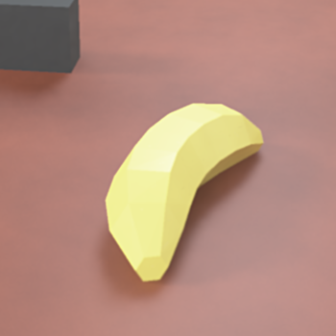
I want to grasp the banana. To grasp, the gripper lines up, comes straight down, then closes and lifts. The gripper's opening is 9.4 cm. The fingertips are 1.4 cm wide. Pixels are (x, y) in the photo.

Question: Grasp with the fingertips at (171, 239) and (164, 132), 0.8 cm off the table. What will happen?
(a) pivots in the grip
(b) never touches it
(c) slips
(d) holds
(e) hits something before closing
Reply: e
